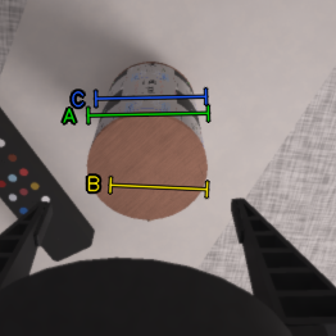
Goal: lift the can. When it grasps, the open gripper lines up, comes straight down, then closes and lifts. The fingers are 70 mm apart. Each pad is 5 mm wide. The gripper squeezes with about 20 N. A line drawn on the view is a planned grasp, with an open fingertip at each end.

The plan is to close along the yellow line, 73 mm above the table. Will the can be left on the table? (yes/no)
yes
